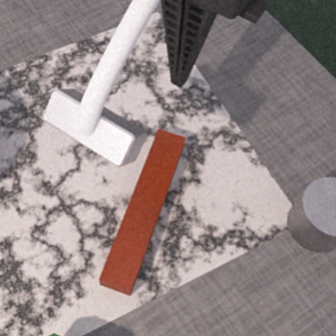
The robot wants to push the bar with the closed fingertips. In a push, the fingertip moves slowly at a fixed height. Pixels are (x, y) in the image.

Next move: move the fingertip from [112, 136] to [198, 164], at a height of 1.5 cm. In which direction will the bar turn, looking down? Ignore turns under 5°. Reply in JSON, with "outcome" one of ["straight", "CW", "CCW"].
{"outcome": "CW"}
